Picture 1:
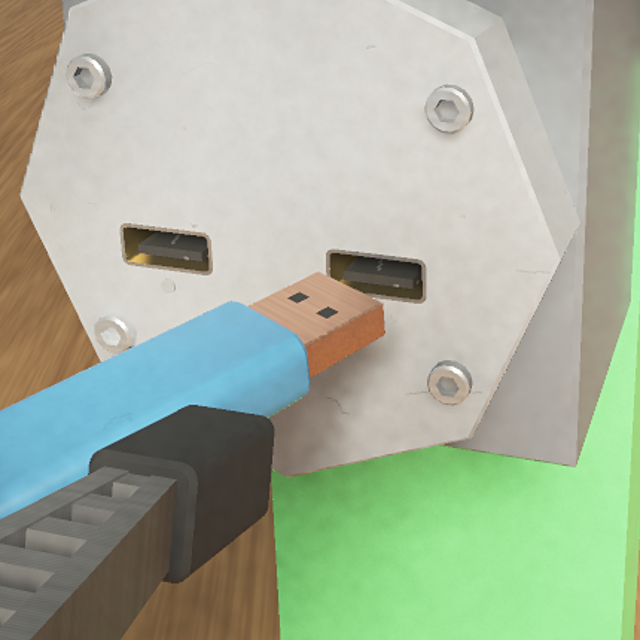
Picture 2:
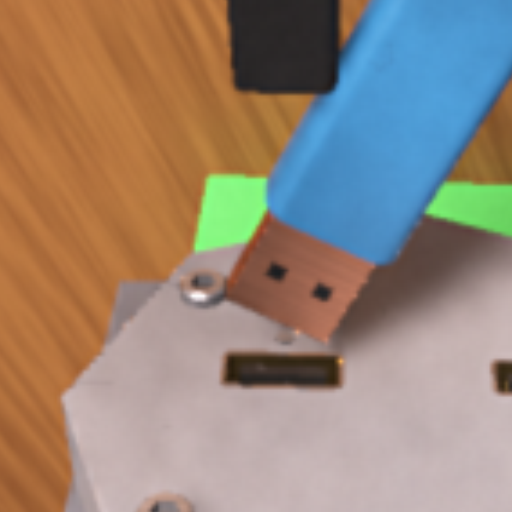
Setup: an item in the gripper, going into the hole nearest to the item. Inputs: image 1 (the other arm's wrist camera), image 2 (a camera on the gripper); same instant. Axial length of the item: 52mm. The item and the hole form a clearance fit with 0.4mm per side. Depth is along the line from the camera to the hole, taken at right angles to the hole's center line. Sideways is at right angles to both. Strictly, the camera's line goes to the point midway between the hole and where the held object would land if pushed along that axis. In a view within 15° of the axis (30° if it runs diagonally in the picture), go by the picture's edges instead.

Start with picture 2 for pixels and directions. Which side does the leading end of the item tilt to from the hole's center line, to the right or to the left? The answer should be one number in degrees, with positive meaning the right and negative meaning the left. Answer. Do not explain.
-27
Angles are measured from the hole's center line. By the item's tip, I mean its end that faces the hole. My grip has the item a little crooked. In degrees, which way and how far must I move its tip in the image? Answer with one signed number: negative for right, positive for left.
-27°
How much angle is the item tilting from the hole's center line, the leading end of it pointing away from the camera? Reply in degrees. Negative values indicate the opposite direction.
-3
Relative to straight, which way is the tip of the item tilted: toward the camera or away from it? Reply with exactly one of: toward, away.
toward
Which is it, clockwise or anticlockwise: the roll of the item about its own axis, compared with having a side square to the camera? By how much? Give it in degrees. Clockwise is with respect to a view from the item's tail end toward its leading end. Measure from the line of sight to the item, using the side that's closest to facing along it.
14° anticlockwise
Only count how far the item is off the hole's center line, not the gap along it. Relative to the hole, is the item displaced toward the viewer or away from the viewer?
Toward the viewer
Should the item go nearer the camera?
No
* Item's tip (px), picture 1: (351, 301)
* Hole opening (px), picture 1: (375, 276)
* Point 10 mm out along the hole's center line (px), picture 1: (344, 311)
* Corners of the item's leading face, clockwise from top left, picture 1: (318, 270), (384, 301), (386, 335), (321, 301)
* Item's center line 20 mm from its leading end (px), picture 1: (208, 378)
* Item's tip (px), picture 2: (276, 311)
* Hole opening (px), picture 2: (282, 370)
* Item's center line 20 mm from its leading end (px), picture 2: (365, 162)
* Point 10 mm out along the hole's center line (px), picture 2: (281, 298)
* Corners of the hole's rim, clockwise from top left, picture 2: (227, 353), (340, 356), (338, 387), (223, 383)
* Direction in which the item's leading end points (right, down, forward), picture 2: [-0.47, 0.71, 0.51]
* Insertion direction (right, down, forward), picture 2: [-0.03, 0.76, 0.65]
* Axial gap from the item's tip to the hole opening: 8.9 mm
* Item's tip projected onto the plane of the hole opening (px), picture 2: (277, 374)
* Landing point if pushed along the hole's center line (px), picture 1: (379, 271)
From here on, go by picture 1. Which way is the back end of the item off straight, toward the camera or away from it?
Away from the camera, by 21°.
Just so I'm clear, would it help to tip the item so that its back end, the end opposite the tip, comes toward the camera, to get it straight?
Yes
